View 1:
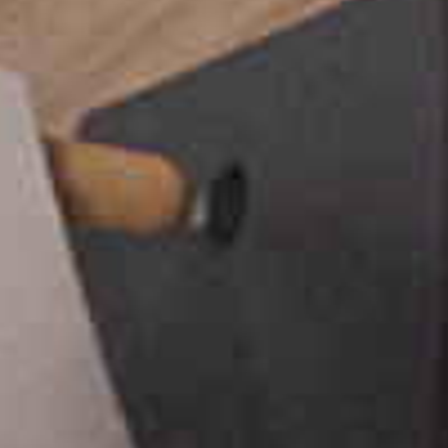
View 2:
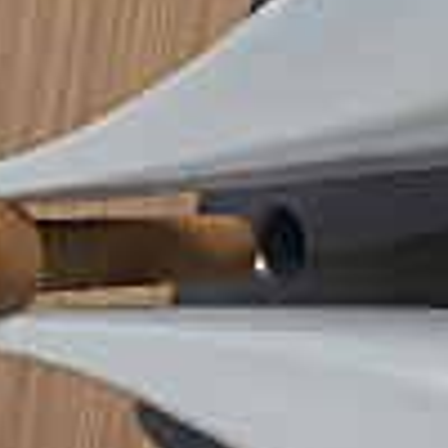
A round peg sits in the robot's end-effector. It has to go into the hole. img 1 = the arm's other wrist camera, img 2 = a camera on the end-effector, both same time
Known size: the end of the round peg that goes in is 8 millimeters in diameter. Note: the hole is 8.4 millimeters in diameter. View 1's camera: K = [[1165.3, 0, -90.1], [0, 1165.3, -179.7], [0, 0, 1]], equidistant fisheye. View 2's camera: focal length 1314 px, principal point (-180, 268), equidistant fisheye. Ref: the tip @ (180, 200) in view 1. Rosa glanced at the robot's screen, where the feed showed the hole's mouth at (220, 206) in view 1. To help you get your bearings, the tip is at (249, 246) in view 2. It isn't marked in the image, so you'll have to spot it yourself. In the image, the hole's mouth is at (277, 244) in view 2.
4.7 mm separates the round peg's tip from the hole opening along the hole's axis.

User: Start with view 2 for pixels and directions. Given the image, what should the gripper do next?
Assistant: It's lined up and straight, so push it straight in.

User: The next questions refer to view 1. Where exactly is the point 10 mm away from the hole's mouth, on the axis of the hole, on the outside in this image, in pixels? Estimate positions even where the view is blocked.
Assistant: (133, 192)

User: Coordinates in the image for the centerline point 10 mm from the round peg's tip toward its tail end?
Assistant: (90, 186)

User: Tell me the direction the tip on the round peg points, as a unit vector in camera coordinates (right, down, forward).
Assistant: [0.94, 0.26, 0.22]

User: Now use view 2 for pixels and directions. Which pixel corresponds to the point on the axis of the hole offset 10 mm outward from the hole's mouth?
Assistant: (217, 247)

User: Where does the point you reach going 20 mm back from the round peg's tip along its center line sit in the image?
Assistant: (119, 252)

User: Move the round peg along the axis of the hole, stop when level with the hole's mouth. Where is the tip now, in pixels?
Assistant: (277, 245)

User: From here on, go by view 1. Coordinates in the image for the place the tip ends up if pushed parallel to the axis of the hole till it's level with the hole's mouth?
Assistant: (219, 206)
